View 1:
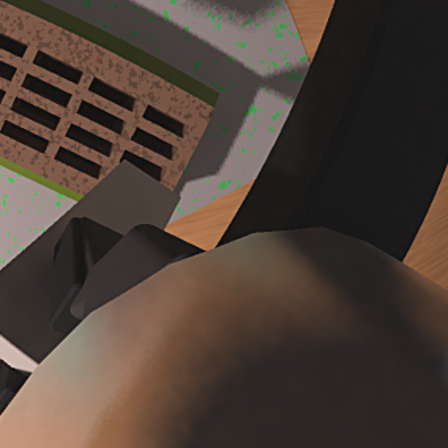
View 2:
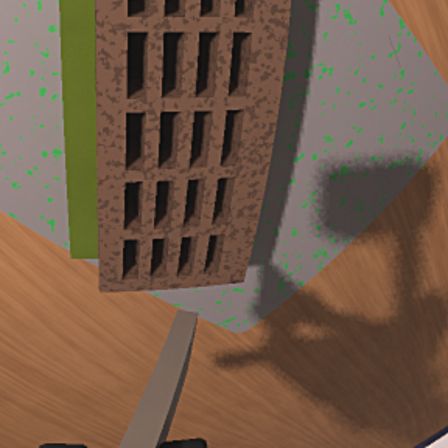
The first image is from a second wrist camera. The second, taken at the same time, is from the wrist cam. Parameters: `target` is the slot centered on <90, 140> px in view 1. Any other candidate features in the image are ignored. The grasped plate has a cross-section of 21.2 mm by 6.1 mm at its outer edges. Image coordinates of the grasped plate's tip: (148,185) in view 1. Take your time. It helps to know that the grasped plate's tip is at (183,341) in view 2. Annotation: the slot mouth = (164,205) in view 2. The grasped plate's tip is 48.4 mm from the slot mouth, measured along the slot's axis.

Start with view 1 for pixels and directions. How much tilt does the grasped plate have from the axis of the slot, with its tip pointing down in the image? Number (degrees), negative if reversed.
-8
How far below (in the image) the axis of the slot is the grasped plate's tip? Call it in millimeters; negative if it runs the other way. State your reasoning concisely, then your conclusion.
Tip at (148,185), slot at (90,140)
Gap along the axis ≈ 48.4 mm
Pushed straight in, it lands at (124,156)
Its miss has a component of 15.8 px down in the image
Scale that way ≈ 2.28 px/mm
Offset = 15.8 / 2.28 = 6.9 mm
Answer: 6.9
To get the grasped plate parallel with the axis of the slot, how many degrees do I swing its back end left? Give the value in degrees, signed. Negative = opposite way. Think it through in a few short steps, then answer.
Tip at (148,185)
50 mm back along its center line: (76,276)
If it were straight, that would be at (203,254)
The difference has a component of 120.3 px left
At about 5.1 px/mm, that's 120.3 / 5.1 = 23.6 mm
Its back end leans asin(23.6 / 50) = 28° that way, so its tip points right
Answer: -28
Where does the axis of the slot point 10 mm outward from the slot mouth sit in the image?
(92,143)
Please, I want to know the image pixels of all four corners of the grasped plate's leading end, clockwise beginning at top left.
(124,158), (181,196), (171,210), (116,173)
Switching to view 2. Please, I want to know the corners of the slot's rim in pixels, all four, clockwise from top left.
(156,181), (175,180), (170,228), (153,229)
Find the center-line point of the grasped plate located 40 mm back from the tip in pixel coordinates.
(153,425)
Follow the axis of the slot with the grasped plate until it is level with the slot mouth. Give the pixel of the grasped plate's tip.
(161,240)
